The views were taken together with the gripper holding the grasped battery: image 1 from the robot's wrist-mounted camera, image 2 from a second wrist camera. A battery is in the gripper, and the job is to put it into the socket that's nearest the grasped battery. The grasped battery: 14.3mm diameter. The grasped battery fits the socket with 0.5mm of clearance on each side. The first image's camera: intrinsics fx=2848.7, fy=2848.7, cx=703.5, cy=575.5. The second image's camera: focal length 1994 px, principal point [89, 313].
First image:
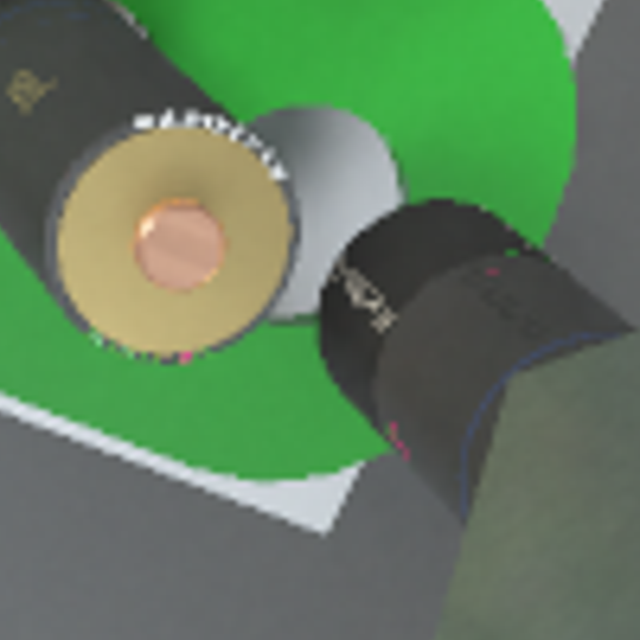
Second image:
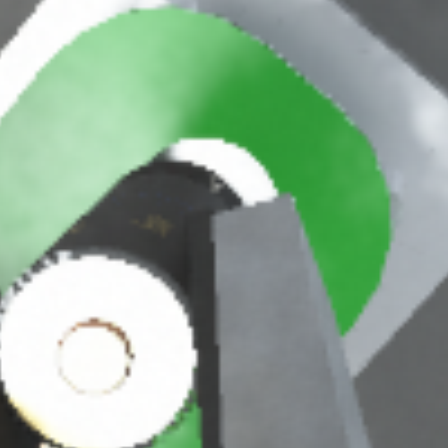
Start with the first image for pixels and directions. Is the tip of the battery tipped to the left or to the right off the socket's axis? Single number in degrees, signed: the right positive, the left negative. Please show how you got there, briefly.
Tip at [427, 311]
10 mm back along its center line: [488, 369]
If it were straight, that would be at [487, 366]
The difference has a component of 1.1 px to the right
At about 16.54 px/mm, that's 1.1 / 16.54 = 0.1 mm
Its tail end leans asin(0.1 / 10) = 1° that way, so its tip points to the left
Answer: -1
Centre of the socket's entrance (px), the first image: [301, 217]
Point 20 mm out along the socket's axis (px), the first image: [403, 313]
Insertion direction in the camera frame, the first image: [-0.42, -0.39, 0.82]
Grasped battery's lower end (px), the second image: [173, 238]
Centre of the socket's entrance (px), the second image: [202, 214]
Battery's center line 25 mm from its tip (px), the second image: [140, 287]
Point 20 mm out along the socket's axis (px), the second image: [179, 247]
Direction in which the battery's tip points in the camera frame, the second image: [0.14, -0.19, 0.97]
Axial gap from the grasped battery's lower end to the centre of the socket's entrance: 21.5 mm
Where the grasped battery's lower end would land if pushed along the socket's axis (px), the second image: [198, 204]
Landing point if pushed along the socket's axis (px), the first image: [315, 208]
